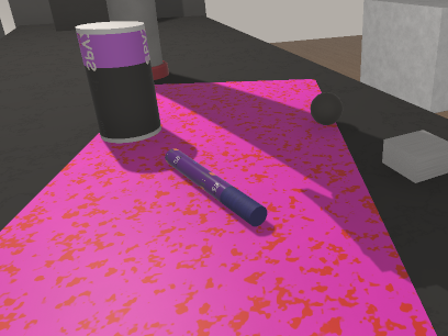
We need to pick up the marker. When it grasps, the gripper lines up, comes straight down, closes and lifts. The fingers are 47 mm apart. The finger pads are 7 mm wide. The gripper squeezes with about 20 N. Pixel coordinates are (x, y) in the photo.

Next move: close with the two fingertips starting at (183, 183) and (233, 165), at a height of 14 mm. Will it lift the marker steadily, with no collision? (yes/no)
no
